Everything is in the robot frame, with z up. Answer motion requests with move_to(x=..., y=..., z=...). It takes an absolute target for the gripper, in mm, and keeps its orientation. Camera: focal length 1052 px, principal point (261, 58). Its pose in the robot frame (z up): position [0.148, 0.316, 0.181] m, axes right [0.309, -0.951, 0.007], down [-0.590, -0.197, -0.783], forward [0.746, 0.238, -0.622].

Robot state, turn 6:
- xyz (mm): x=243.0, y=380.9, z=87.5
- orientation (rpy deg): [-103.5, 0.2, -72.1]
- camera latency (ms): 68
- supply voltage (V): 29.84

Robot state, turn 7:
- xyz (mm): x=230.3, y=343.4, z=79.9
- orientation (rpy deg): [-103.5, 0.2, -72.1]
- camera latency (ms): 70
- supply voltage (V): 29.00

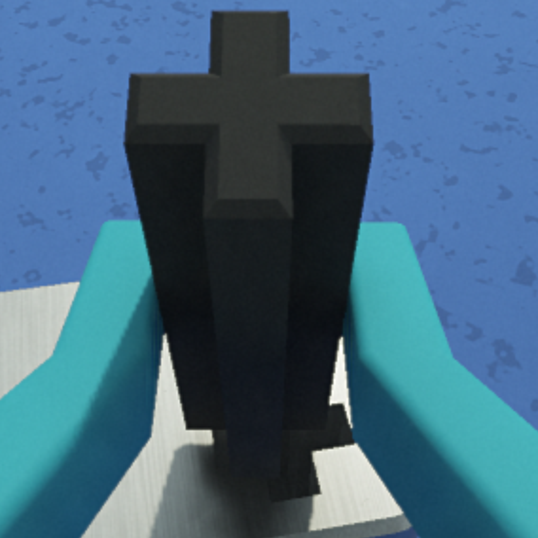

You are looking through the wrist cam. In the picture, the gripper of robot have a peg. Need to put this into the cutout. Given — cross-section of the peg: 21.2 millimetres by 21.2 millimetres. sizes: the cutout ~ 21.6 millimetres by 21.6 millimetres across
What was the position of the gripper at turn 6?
x=243.0, y=380.9, z=87.5

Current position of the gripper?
x=230.3, y=343.4, z=79.9
